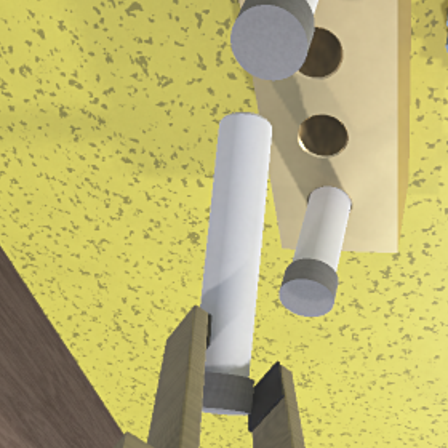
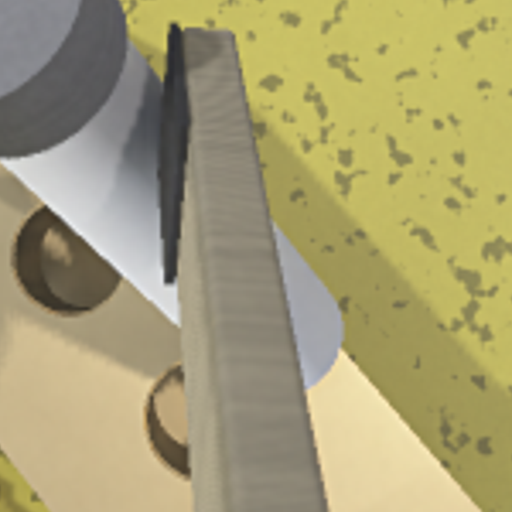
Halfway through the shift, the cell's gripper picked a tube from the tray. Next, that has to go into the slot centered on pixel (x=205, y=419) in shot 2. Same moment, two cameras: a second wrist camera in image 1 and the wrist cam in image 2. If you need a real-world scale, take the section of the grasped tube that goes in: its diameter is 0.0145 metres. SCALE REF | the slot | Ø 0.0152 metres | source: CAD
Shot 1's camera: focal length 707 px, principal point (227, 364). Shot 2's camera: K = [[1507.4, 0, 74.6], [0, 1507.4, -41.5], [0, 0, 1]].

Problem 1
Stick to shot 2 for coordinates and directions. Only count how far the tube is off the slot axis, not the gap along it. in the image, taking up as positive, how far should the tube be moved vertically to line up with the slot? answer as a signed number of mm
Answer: -12 mm
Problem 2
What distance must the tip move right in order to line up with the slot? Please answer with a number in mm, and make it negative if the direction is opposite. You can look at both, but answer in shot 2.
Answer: -9
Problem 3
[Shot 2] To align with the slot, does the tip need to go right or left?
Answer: left
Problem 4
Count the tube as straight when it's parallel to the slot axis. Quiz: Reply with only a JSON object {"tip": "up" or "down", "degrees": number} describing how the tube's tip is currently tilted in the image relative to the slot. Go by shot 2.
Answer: {"tip": "down", "degrees": 20}
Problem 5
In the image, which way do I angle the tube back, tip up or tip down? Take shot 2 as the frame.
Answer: Tip up
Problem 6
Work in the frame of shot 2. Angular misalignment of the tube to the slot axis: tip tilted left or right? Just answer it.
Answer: right
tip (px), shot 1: (246, 123)
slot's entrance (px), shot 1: (314, 54)
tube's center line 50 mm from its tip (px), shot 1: (228, 302)
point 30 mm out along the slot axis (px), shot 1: (294, 116)
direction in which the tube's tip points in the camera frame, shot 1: [0.10, -0.98, 0.15]
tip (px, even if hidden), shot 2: (282, 335)
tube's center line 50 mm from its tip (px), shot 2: (119, 158)
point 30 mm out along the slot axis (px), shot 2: (206, 444)
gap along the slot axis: 28 mm
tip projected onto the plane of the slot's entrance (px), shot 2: (270, 327)
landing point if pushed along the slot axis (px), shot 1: (267, 66)
